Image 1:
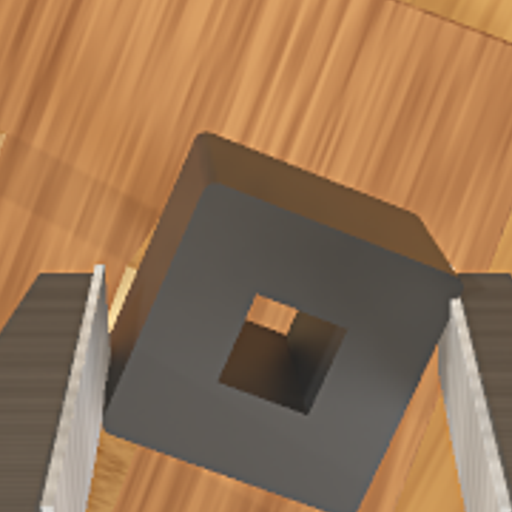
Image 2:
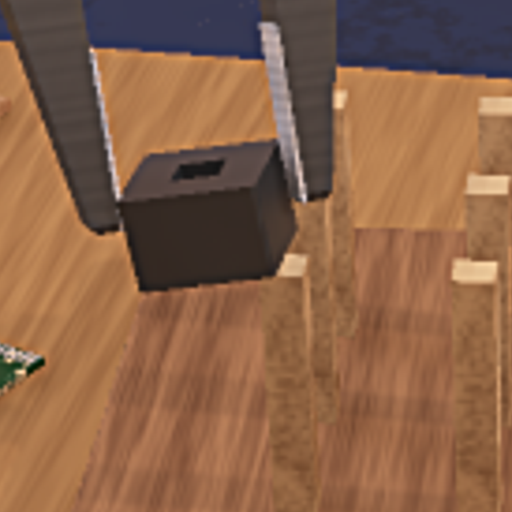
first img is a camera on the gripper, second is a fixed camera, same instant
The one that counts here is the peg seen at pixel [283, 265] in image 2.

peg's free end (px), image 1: (148, 315)
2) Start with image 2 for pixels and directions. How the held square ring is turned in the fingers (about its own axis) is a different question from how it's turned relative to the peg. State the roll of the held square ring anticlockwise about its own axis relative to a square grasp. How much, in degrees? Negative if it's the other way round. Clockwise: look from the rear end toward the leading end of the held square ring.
-24
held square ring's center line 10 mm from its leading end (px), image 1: (274, 323)
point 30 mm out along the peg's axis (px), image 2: (274, 110)
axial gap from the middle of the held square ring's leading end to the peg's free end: 5.2 mm
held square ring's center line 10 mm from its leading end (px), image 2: (207, 206)
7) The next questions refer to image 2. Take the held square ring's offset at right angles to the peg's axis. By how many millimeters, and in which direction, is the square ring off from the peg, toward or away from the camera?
7.1 mm toward the camera
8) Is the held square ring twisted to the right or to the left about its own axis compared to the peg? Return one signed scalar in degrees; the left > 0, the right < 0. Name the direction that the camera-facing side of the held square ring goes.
+2
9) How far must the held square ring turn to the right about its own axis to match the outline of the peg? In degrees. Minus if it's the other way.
+2
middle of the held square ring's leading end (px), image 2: (220, 260)
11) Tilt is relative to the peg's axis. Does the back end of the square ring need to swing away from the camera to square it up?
No
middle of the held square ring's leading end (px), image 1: (264, 281)
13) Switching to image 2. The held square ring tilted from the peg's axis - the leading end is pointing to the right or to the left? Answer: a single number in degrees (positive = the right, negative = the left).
+9
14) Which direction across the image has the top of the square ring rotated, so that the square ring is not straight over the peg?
Left
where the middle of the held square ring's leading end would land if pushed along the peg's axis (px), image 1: (265, 271)
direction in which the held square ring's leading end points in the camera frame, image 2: [0.13, 0.87, 0.48]
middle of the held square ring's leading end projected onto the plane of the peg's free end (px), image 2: (222, 286)
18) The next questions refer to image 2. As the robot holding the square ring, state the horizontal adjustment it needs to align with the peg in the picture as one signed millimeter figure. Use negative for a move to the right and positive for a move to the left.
-10.9 mm
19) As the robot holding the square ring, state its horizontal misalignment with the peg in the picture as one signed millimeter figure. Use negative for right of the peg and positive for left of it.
+10.9 mm
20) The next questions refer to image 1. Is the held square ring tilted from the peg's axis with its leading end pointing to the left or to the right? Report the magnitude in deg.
7° left
